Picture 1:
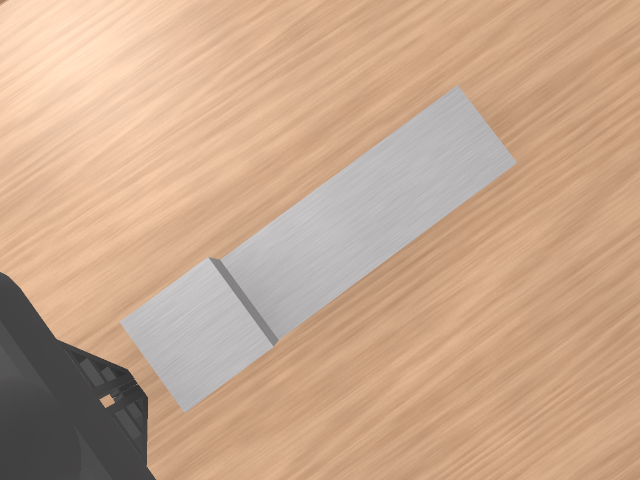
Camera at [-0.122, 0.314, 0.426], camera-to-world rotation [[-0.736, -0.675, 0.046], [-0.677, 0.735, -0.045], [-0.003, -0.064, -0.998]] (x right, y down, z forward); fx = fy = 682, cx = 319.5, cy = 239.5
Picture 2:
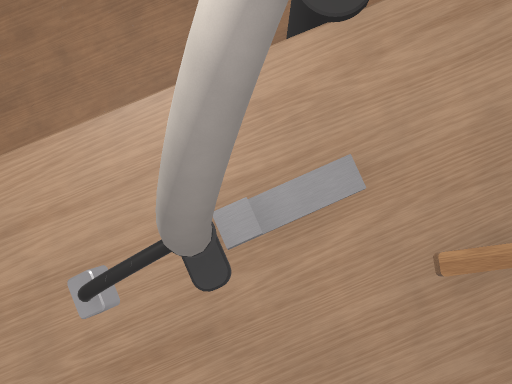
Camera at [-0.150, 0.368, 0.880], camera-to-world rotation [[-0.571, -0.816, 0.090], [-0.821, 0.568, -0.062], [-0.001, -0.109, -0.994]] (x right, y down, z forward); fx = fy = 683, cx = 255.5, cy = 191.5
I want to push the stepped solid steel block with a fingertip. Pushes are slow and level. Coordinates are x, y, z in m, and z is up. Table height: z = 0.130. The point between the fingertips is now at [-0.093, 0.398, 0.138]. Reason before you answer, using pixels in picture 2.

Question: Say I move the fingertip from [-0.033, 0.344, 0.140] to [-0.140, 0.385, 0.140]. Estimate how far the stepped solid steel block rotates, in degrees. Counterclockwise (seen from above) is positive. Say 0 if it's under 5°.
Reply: Center of mass: [271, 209]
Path: [213, 166] to [238, 268]
Looking along the push, its line passes 0.050 m right of the center of mass.
Pushing on the right turns it counterclockwise.
Answer: 45
